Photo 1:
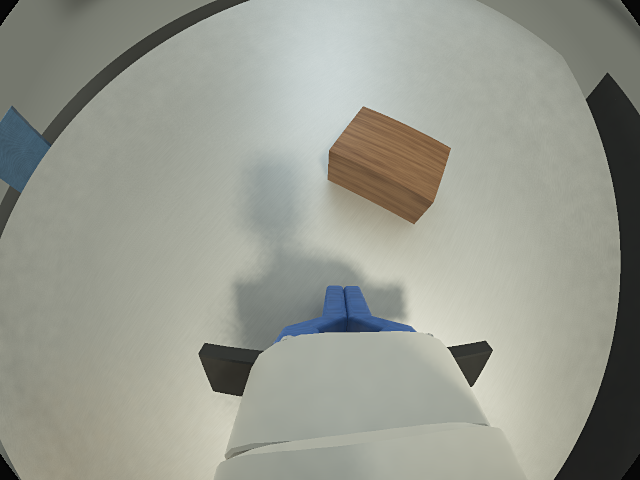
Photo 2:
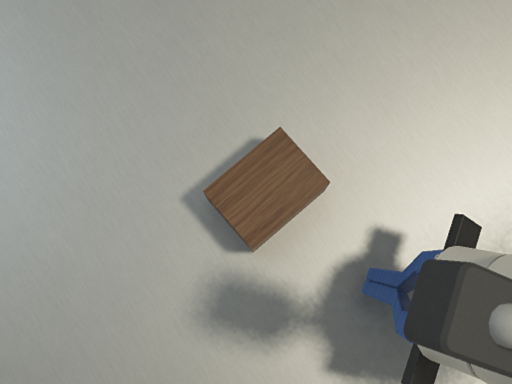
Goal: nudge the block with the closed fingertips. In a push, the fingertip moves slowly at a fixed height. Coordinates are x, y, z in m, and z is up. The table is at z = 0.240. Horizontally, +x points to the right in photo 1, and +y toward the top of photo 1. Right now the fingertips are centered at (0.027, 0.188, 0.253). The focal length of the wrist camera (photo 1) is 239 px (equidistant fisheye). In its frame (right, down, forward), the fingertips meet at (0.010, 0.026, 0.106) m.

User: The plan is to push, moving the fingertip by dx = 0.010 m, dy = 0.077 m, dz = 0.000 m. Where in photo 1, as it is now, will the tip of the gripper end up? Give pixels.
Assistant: (354, 157)

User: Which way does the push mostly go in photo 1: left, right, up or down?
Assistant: up

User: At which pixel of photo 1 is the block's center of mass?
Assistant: (389, 162)

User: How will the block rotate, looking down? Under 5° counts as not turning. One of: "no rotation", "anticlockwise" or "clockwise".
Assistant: clockwise

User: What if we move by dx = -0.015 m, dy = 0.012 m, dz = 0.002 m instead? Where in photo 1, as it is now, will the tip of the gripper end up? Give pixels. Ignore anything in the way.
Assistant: (310, 270)

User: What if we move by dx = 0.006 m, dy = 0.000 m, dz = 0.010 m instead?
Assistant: (358, 295)
